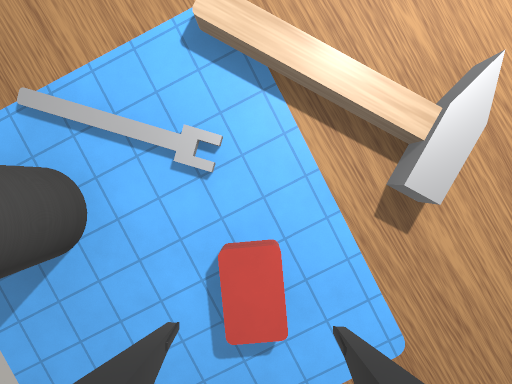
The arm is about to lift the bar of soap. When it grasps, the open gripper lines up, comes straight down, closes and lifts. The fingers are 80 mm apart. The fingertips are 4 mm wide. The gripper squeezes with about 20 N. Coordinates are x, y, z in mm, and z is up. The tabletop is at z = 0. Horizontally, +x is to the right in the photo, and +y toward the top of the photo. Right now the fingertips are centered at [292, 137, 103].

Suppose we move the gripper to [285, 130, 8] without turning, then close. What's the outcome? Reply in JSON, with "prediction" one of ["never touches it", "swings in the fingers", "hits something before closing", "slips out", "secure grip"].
{"prediction": "secure grip"}

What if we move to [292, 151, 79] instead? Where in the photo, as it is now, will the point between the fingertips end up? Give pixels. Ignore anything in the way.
[256, 283]

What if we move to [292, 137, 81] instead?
[256, 309]

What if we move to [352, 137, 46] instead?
[340, 287]

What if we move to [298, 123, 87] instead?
[266, 336]

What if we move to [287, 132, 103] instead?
[247, 337]

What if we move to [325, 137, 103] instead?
[318, 327]

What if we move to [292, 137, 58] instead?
[256, 293]
